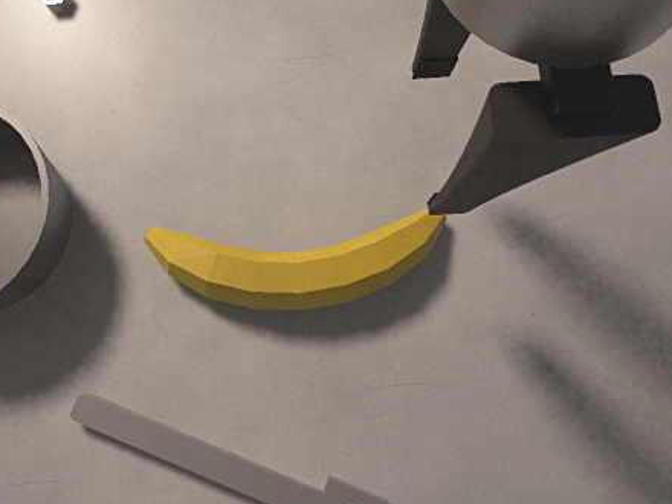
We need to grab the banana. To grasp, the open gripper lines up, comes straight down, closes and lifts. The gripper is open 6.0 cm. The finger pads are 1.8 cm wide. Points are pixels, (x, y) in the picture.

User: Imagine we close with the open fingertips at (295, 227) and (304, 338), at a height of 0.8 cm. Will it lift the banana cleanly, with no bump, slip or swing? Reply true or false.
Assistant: true
